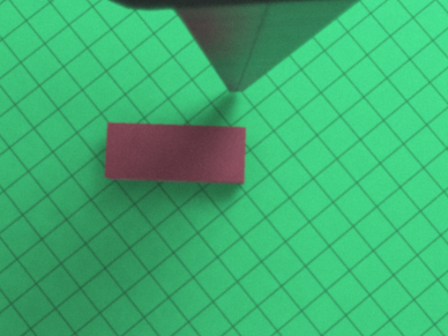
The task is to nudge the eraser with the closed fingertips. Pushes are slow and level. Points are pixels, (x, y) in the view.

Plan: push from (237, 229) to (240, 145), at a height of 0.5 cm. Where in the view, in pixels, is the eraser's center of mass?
(177, 154)

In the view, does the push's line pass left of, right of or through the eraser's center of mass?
Right of it

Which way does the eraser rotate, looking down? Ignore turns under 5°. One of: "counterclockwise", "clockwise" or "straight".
counterclockwise
